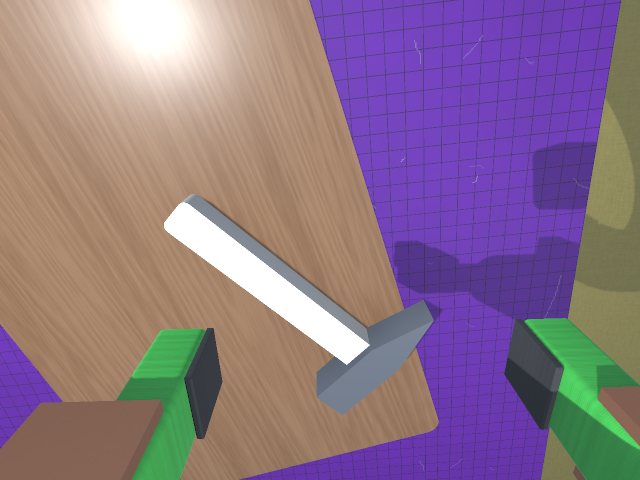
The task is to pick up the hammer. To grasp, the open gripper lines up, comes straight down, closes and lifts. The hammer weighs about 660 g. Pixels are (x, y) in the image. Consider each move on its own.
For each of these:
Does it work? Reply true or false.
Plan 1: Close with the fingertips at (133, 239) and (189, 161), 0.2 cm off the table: false
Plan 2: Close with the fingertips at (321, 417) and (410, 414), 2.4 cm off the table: false
